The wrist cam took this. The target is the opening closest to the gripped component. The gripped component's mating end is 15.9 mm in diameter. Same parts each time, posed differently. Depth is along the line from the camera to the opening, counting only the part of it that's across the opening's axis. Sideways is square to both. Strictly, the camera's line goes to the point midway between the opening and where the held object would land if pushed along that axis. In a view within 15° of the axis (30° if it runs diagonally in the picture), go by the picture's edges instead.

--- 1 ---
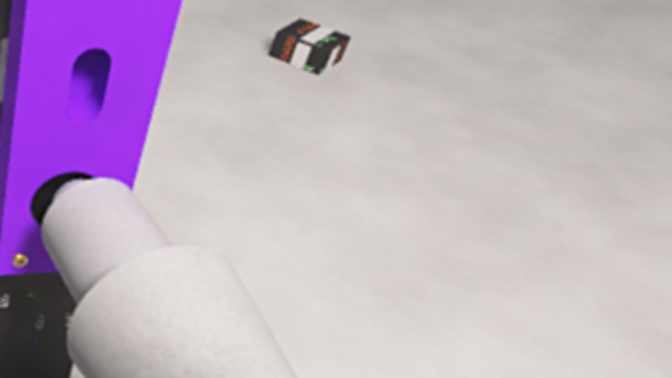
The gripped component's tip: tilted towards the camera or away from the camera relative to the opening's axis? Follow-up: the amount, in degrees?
1° away
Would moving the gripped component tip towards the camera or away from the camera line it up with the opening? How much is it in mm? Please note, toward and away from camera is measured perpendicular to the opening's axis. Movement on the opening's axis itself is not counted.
2.8 mm away
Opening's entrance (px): (66,202)
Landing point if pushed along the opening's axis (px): (71,191)

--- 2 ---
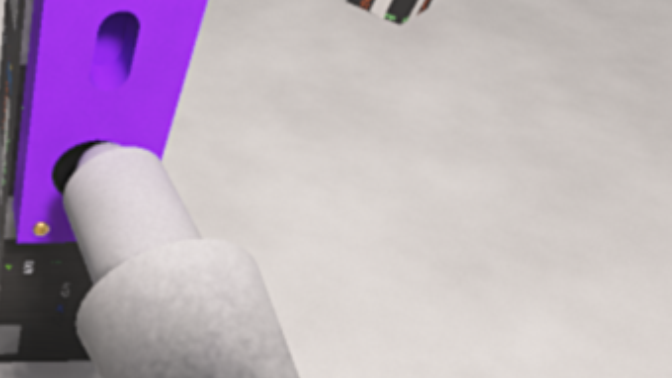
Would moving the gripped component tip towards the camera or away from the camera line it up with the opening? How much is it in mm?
2.9 mm away
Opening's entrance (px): (90,171)
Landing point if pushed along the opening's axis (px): (100,159)

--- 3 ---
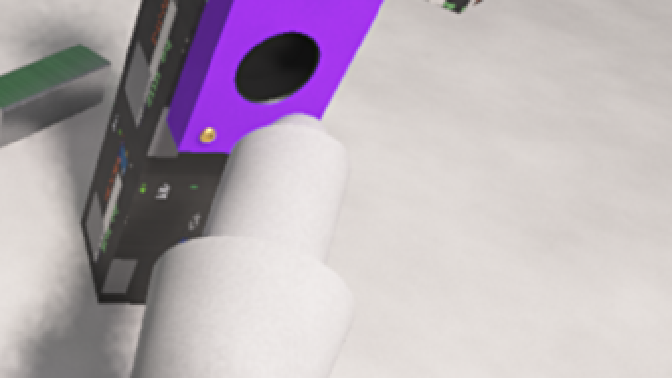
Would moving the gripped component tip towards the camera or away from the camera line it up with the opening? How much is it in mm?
1.2 mm towards
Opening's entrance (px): (277,69)
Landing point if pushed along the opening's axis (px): (267,79)

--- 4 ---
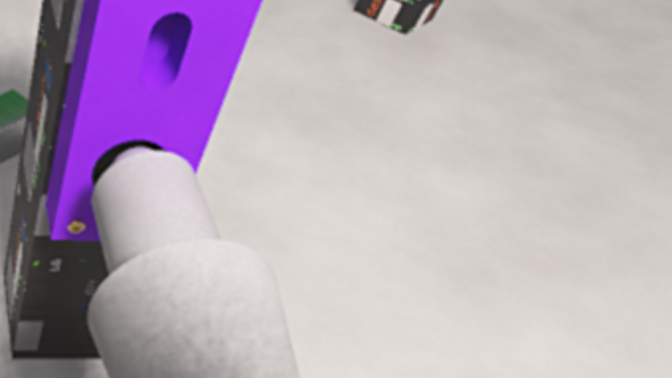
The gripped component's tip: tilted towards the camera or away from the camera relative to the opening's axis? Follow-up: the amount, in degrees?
2° away
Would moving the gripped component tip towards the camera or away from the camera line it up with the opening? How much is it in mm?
2.9 mm away
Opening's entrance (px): (130,170)
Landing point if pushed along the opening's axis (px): (133,160)

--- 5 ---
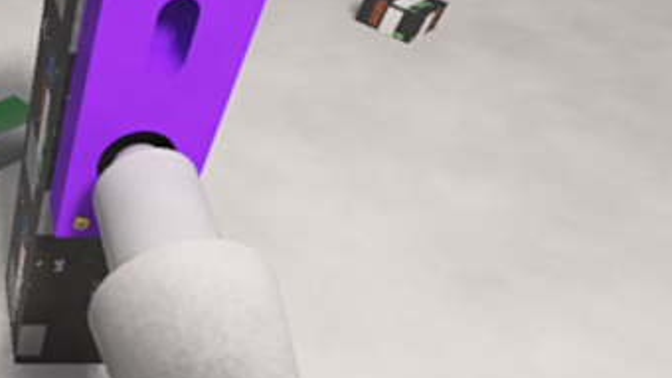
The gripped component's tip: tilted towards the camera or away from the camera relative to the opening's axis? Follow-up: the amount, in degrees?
0°
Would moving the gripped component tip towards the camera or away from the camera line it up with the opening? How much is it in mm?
0.0 mm
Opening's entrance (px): (136,163)
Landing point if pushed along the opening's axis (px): (136,163)
